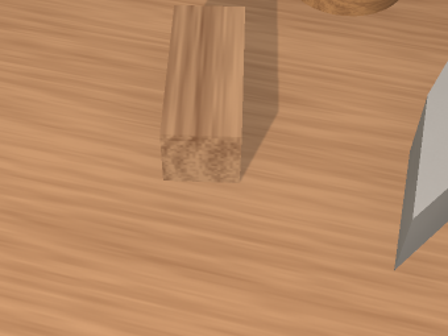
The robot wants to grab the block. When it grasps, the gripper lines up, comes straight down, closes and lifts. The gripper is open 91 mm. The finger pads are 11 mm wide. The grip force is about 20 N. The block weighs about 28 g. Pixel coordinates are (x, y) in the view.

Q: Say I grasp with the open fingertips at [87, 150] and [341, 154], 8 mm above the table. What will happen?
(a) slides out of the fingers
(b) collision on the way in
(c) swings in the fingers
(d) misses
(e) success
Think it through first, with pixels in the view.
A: Way in: clear.
The fingers overlap it by 17 mm from their tips.
Width at the pads: 27 mm
Once gripped, the pads press on it head-on.
Weight: about 28 g
Center of mass: [205, 90], 26 mm horizontally from the middle of where it's gripped
The pads can hold that.
Answer: e
